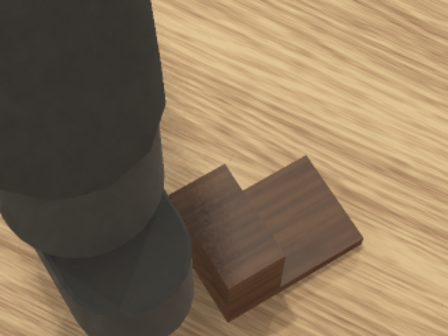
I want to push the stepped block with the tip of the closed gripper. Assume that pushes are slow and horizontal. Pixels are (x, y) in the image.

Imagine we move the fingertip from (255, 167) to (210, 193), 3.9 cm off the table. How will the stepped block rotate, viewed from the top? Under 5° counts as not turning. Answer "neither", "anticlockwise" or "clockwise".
anticlockwise
